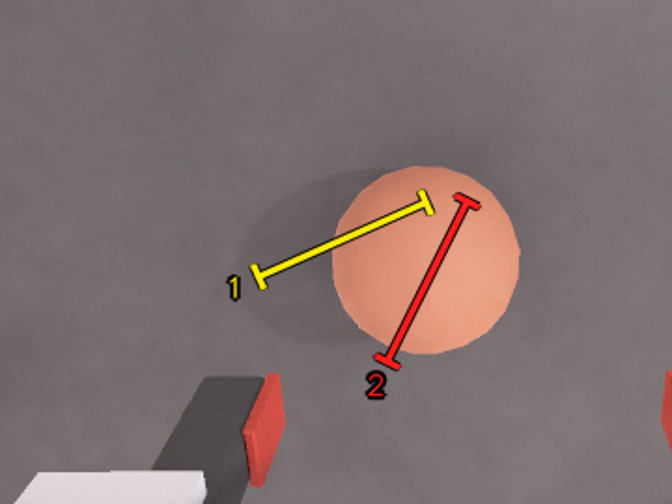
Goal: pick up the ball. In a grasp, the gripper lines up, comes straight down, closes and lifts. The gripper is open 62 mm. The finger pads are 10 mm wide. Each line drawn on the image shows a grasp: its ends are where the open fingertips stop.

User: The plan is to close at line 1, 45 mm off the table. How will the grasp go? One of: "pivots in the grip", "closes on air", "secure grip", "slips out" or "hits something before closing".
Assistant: hits something before closing
